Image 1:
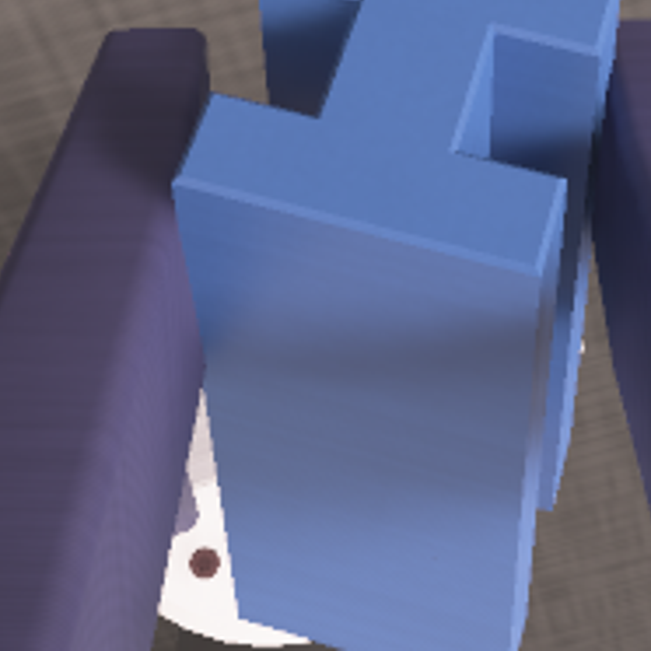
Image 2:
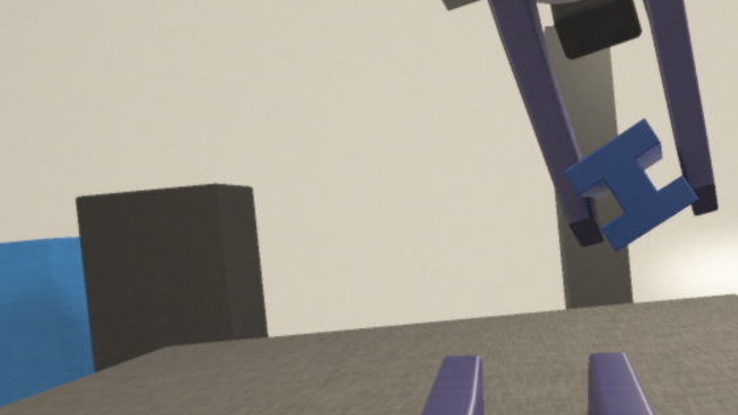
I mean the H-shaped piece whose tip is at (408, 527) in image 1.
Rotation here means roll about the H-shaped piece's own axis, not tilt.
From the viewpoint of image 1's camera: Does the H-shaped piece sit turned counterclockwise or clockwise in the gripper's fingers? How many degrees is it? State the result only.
17° clockwise

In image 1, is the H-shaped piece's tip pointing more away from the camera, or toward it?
Away

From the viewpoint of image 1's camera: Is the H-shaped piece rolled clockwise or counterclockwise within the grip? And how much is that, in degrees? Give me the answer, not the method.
17° clockwise
